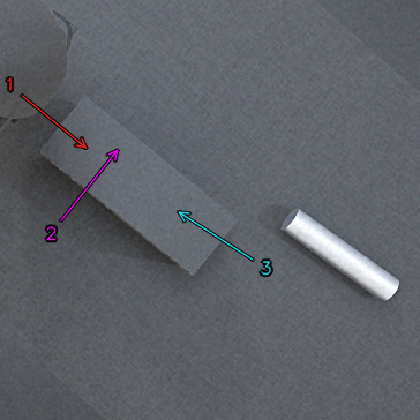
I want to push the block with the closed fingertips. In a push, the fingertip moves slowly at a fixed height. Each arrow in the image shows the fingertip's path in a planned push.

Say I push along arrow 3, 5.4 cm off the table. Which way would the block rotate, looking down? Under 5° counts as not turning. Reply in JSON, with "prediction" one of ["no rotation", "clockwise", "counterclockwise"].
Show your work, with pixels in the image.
The push goes from [252, 259] to [179, 212].
In the image, it goes mostly left.
The center of mass is at [133, 185].
The push's line passes through the center of mass.
Pushing left, through the center of mass, slides it with almost no turn.
Answer: {"prediction": "no rotation"}
